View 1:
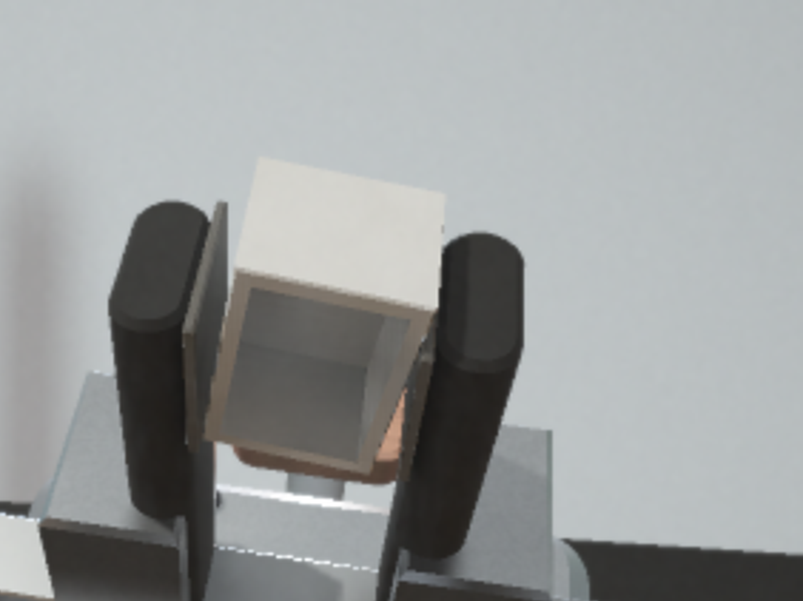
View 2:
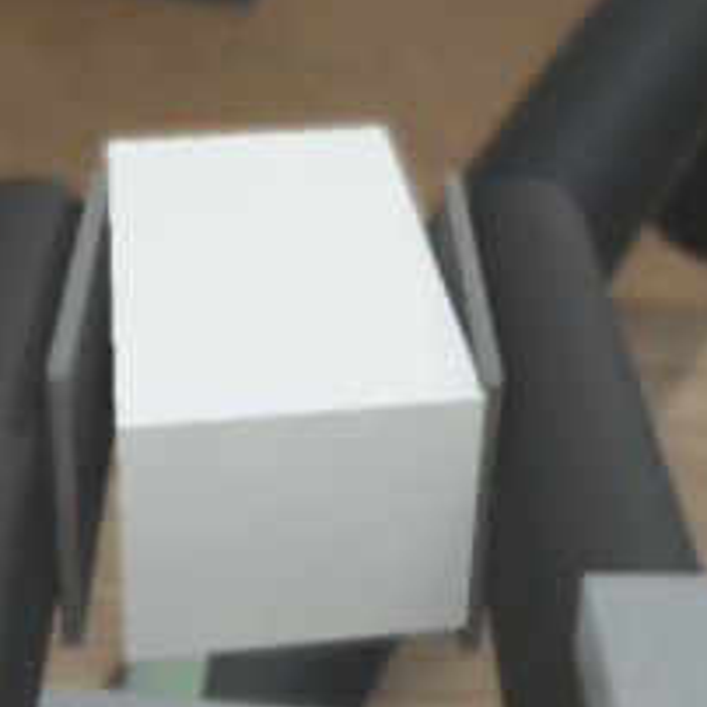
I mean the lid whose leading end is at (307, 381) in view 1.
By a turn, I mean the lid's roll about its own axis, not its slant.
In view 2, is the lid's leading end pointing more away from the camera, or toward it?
away
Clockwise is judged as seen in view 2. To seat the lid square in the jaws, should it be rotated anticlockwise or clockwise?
clockwise
